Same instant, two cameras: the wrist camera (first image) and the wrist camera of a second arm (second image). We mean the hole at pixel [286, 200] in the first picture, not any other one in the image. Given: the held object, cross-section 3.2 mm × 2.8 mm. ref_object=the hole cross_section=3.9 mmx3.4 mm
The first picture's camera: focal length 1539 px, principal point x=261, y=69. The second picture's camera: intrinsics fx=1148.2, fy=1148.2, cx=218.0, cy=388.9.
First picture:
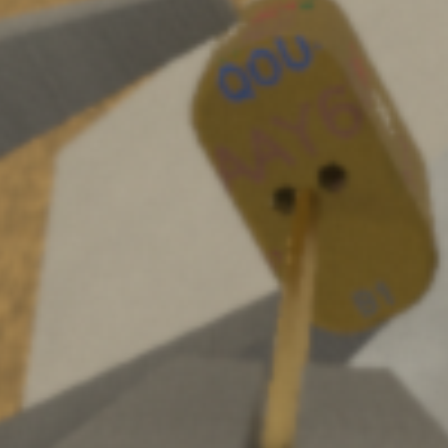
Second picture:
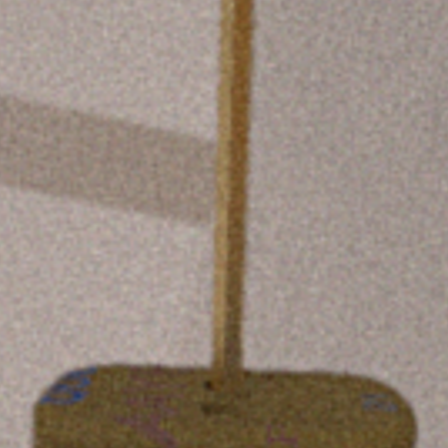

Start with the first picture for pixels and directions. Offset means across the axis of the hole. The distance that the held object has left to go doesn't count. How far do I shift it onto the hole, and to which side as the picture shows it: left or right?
2 mm to the left
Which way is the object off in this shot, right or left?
It's off to the right.
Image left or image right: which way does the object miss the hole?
Image right
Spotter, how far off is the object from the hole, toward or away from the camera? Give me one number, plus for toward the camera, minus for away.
+1 mm
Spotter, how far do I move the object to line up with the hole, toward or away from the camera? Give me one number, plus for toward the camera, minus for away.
-1 mm
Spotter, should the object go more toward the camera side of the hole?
No
